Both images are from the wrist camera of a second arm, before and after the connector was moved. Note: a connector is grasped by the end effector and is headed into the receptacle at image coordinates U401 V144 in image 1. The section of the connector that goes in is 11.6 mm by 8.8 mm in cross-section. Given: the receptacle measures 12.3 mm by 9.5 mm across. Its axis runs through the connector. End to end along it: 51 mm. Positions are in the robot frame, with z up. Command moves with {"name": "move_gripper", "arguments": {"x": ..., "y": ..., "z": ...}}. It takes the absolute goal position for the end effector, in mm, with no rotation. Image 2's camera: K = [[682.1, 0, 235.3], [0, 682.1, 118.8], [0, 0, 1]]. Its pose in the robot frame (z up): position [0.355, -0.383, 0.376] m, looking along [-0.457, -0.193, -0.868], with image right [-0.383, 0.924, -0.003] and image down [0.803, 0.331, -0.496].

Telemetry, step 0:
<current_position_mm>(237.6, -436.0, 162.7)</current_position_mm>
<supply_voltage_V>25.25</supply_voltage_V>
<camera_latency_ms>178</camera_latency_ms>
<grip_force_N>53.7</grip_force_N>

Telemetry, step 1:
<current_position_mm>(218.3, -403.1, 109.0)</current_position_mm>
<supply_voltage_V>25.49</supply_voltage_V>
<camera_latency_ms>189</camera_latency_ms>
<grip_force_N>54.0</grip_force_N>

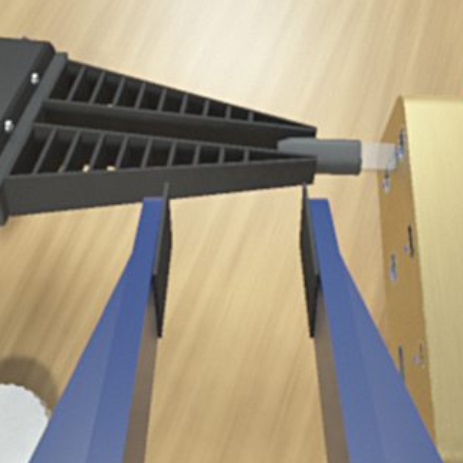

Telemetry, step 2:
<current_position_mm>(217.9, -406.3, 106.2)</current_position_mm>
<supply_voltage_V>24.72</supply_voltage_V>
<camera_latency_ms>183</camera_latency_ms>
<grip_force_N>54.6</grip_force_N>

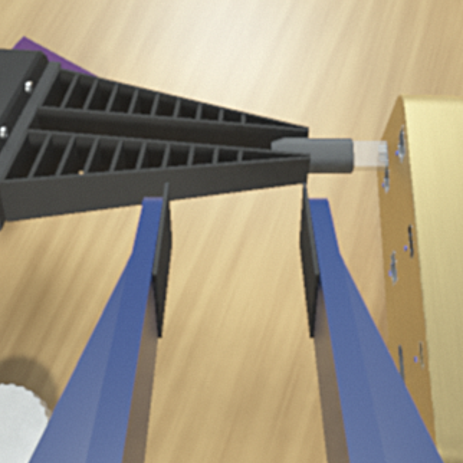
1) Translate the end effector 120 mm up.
{"name": "move_gripper", "arguments": {"x": 217.9, "y": -406.3, "z": 226.2}}

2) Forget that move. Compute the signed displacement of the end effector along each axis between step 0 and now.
(-19.7, 29.7, -56.5)
